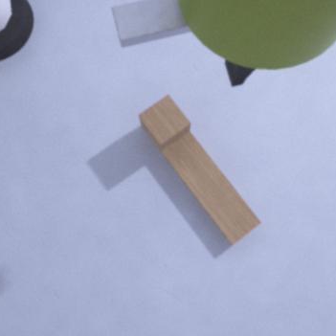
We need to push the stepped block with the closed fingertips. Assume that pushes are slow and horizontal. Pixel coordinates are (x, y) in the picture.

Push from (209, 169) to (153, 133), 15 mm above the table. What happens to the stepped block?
It slides along with almost no turn.
